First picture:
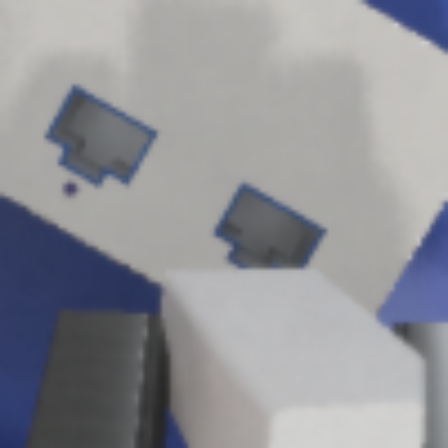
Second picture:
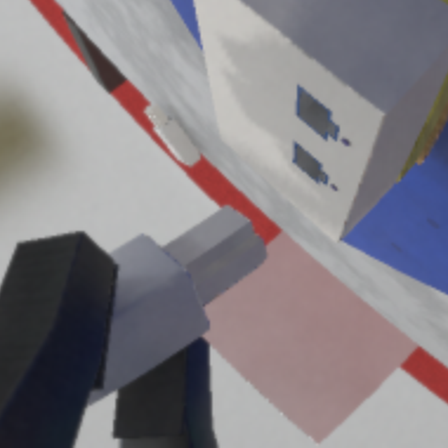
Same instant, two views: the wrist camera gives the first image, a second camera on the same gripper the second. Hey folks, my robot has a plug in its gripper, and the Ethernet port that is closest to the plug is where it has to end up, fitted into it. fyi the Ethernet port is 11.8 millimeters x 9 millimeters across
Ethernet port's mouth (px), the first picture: [269, 232]
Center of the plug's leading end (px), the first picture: [213, 297]
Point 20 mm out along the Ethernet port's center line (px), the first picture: [273, 255]
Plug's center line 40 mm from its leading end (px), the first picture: [306, 417]
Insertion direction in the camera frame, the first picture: [-0.06, -0.13, 0.99]
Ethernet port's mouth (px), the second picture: [312, 113]
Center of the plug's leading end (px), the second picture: [246, 234]
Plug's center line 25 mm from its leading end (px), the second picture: [128, 312]
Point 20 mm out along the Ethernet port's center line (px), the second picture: [234, 185]
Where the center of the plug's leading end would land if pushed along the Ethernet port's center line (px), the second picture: [339, 145]
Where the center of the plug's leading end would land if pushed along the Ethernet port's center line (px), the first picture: [217, 262]

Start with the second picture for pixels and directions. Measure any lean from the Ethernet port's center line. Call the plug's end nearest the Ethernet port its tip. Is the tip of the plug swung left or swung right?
It's swung right.

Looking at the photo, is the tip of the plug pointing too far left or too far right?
It's pointing too far right.

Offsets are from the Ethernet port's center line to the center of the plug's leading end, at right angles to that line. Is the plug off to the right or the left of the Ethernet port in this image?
The right

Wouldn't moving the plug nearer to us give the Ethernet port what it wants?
Yes

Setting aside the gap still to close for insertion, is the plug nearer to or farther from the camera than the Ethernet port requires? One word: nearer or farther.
farther

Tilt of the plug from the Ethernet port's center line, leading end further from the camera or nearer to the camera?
Further

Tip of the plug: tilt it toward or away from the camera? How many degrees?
Toward, 12.0°

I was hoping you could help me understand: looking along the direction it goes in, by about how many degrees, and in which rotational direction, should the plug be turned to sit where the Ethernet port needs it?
28.5° clockwise

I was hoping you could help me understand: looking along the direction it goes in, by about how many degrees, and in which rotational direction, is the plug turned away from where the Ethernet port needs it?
28.5° counterclockwise

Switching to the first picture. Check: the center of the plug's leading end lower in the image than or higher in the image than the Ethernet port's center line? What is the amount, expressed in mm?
Lower, 4 mm

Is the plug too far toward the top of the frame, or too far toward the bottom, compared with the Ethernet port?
Too far toward the bottom

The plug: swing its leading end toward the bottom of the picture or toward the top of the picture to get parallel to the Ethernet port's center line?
Down

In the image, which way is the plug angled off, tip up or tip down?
Tip up
